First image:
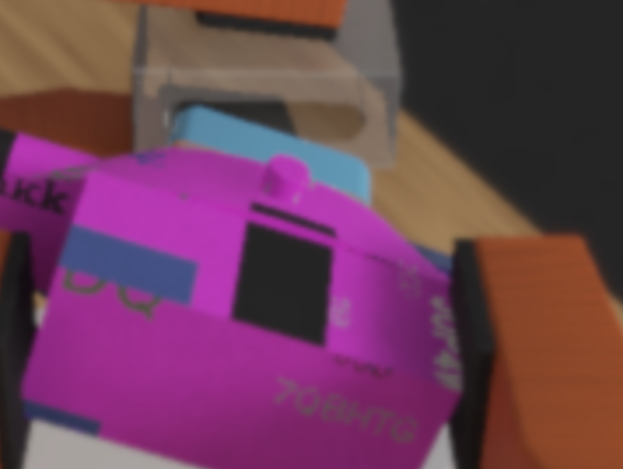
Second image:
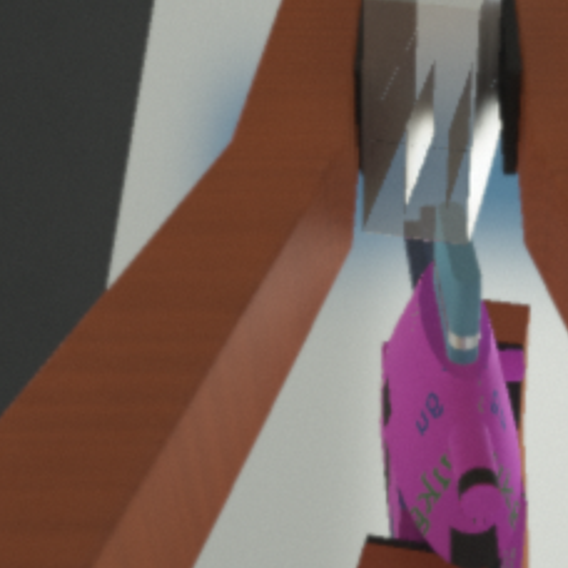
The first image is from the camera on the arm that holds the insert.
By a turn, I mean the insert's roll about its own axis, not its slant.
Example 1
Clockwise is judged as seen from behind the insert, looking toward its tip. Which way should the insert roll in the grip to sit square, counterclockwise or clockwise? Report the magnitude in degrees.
17 degrees counterclockwise
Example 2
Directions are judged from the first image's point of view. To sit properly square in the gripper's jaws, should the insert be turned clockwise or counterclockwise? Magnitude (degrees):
17 degrees counterclockwise
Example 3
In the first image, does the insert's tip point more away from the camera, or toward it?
Away
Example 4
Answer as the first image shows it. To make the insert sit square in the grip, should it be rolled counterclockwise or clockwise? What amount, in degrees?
17 degrees counterclockwise
